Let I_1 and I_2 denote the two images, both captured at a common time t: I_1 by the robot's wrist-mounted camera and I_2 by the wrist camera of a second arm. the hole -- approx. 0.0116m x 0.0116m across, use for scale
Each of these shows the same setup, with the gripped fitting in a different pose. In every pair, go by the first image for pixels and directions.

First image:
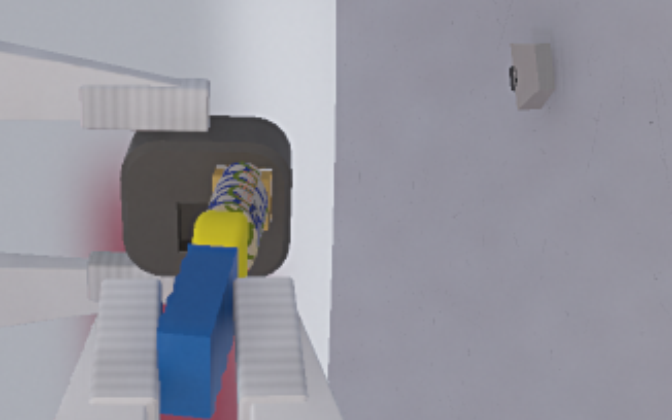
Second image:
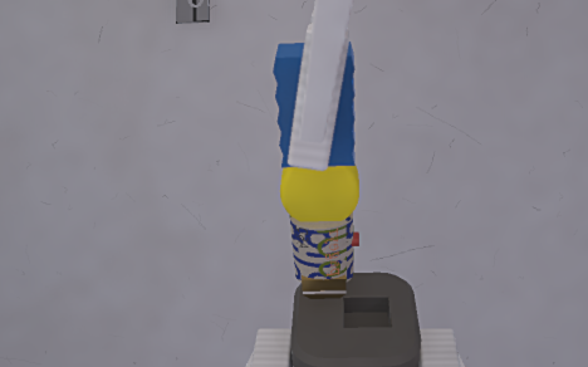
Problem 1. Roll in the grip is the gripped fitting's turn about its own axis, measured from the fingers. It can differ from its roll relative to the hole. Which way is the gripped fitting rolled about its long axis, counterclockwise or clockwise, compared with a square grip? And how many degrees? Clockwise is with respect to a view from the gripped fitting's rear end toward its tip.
clockwise, 0.1°
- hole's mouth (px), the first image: [206, 228]

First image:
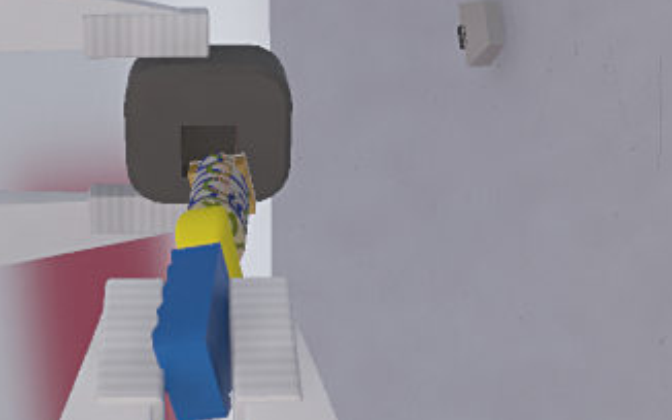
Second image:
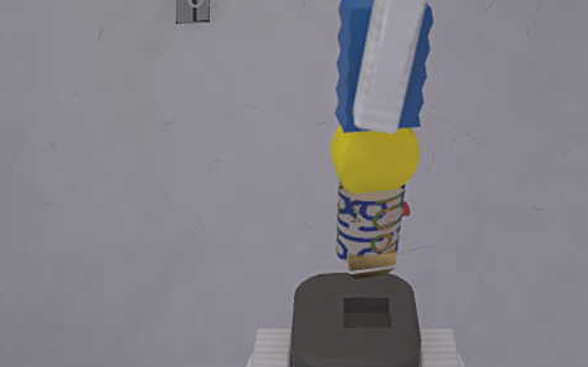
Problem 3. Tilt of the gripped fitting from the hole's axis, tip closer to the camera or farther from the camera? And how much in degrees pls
closer, 2.2°
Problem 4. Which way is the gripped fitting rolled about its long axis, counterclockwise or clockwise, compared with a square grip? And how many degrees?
counterclockwise, 13.1°
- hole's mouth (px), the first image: [209, 152]

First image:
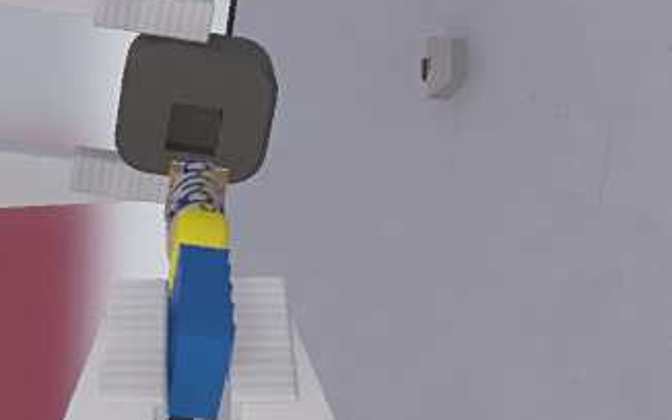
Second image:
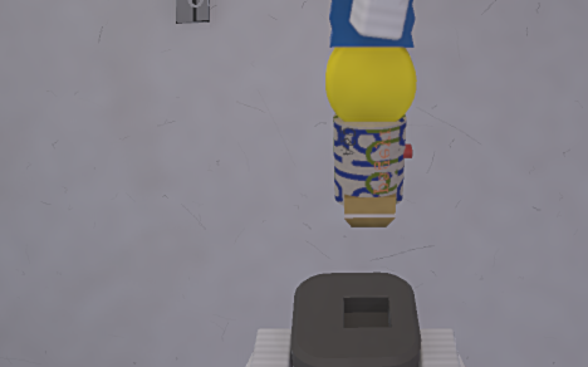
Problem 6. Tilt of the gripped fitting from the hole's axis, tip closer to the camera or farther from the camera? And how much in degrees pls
closer, 0.1°
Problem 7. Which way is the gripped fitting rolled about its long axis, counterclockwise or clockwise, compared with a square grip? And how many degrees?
clockwise, 9.6°
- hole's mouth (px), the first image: [194, 130]

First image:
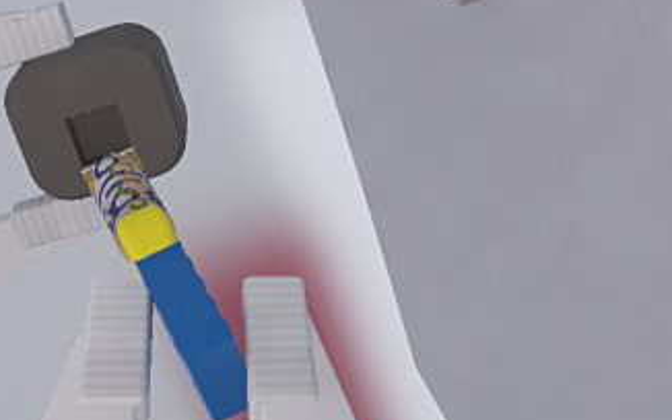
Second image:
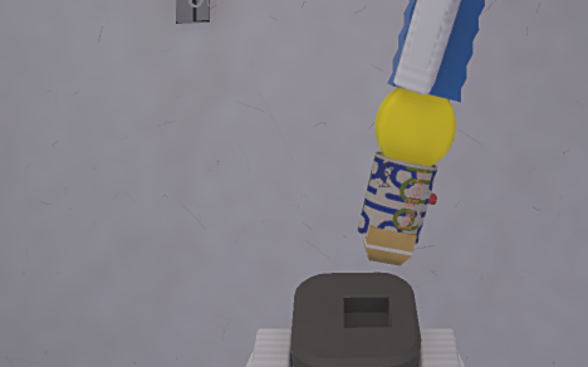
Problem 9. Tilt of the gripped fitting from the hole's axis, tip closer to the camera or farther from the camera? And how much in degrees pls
closer, 1.7°
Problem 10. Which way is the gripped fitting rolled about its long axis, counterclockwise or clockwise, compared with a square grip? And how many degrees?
counterclockwise, 18.0°
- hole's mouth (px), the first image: [99, 136]

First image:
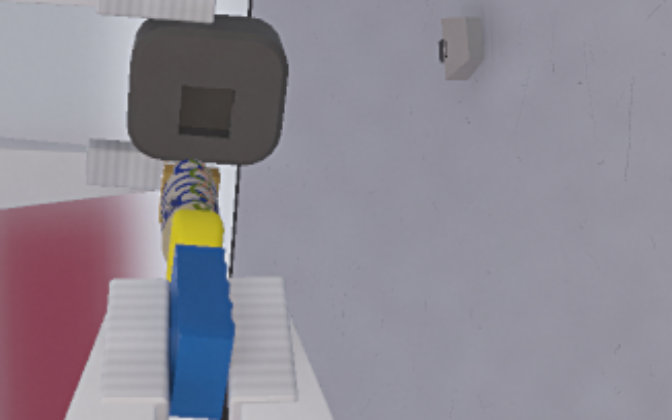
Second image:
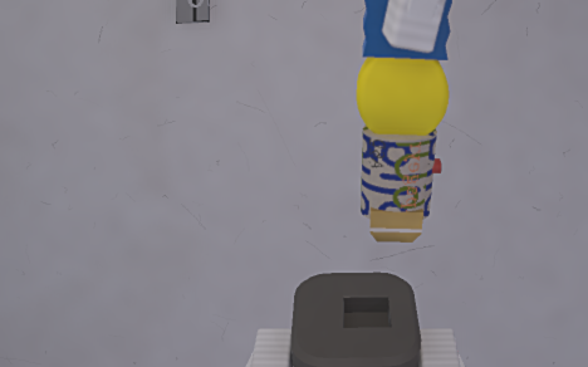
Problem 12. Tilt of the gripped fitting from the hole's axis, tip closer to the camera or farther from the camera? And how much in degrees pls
closer, 1.2°
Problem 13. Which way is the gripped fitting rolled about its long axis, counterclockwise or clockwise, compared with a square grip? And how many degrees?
clockwise, 7.2°
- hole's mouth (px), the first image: [206, 112]
